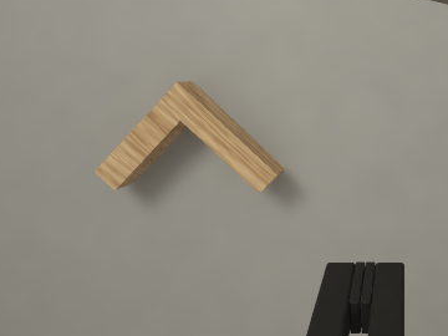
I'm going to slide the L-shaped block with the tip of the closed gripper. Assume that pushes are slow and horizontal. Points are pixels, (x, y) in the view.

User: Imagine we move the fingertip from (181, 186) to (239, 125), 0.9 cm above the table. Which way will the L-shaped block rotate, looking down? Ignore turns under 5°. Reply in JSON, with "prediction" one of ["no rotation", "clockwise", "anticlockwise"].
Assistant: {"prediction": "anticlockwise"}
